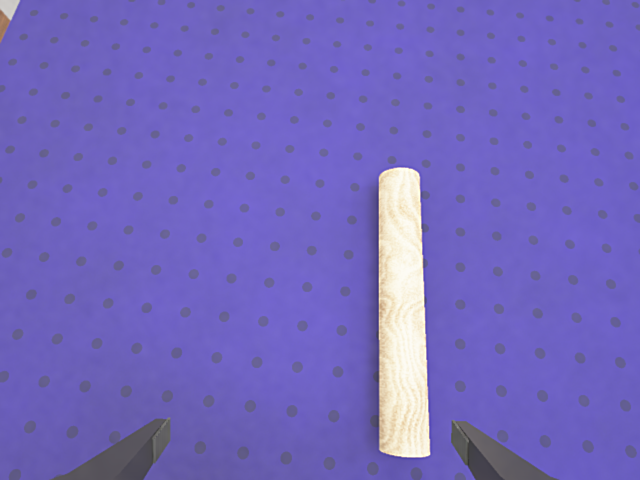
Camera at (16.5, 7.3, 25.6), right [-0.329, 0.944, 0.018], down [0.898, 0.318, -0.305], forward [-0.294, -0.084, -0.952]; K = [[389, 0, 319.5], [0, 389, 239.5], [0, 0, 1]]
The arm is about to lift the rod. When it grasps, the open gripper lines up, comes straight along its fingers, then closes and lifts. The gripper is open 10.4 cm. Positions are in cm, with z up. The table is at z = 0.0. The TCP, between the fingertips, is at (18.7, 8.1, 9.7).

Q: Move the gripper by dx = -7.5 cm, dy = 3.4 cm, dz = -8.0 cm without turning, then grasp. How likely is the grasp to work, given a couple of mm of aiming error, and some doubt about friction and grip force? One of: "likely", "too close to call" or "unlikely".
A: too close to call

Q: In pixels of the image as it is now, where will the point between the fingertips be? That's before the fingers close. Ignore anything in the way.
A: (405, 302)
